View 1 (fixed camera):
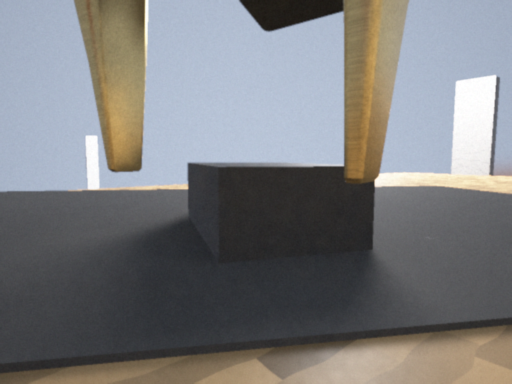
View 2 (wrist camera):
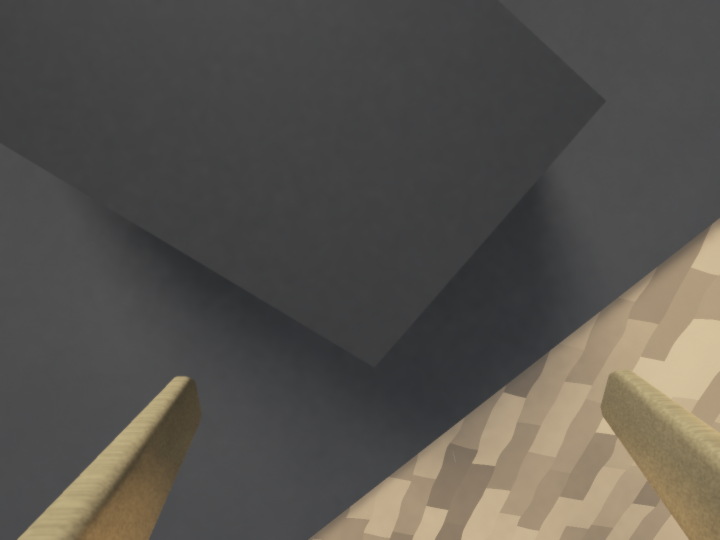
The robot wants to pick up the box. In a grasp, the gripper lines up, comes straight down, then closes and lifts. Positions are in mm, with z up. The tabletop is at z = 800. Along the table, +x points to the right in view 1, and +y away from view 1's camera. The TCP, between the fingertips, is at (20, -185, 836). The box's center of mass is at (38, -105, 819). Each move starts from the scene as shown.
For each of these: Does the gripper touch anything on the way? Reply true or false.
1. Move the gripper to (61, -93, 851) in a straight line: false
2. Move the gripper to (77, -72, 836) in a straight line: true
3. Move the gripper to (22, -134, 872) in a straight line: false
